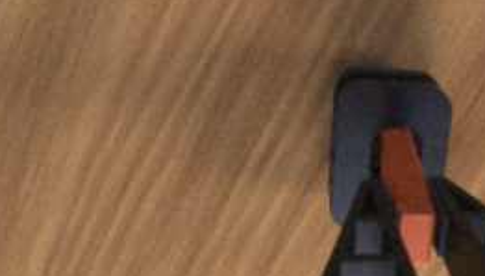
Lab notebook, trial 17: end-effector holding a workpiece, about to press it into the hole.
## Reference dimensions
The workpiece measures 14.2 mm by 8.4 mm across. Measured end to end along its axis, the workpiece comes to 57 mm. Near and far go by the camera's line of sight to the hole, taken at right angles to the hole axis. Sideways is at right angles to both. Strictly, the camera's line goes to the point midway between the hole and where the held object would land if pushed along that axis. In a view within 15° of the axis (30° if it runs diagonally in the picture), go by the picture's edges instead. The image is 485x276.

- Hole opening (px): [395, 161]
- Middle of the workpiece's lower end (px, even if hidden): [395, 150]
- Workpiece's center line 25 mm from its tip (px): [402, 182]
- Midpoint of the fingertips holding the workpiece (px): [402, 198]
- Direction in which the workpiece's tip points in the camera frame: [0.11, -0.34, 0.94]
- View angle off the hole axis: 23.5 degrees
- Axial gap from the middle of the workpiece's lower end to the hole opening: 0 mm
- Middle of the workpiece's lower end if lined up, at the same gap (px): [395, 162]
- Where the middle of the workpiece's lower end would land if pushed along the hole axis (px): [395, 149]
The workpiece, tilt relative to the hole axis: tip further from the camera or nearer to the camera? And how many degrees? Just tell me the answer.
1.3 degrees further
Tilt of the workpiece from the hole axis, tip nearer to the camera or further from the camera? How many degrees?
1.3 degrees further
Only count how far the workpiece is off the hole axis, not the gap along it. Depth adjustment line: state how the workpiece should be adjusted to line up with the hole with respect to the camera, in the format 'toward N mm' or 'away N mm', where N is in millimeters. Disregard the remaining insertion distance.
away 4 mm
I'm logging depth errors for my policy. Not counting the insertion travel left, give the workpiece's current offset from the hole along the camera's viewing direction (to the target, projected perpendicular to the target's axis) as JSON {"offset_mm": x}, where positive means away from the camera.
{"offset_mm": -4}
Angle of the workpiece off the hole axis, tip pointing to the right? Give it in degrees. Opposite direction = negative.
2.5
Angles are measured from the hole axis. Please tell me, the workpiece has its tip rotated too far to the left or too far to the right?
Too far to the right.
